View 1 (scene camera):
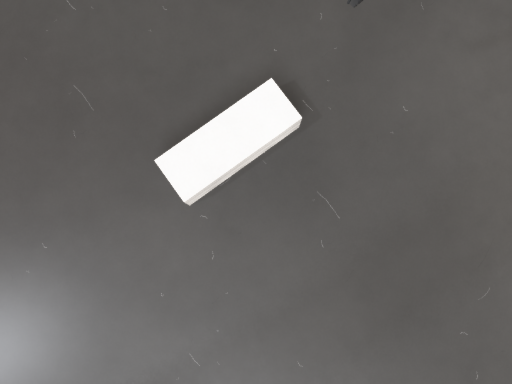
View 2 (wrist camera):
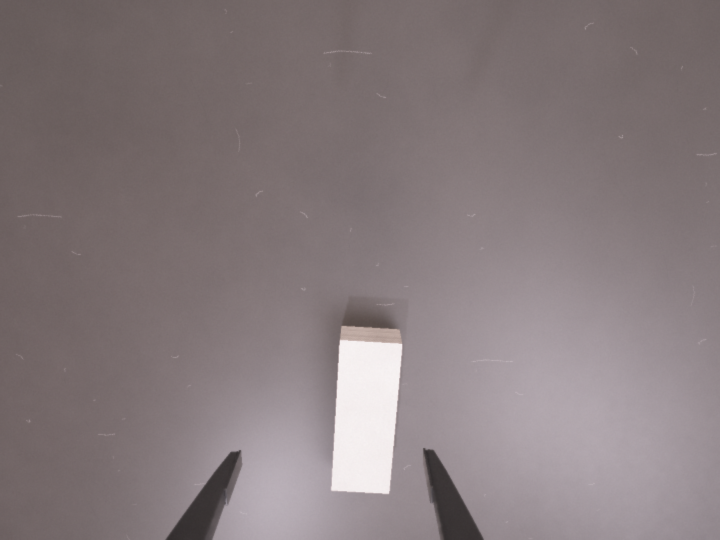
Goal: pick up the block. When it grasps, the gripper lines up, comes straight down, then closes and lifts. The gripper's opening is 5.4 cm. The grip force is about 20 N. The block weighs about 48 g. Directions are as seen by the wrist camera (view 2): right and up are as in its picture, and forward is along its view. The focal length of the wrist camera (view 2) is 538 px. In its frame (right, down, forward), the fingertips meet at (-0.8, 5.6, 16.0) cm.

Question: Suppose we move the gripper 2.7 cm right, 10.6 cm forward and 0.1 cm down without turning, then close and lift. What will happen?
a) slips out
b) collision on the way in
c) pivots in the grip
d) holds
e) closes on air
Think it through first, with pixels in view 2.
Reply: Open fingertips: (343, 384) and (452, 383)
Their height above the table: 2.5 cm
Way in: clear.
Between the pads: nothing. They close 0.5 cm short of it.
Answer: e

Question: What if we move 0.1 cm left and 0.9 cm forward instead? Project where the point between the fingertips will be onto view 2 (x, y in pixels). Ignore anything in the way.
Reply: (331, 446)
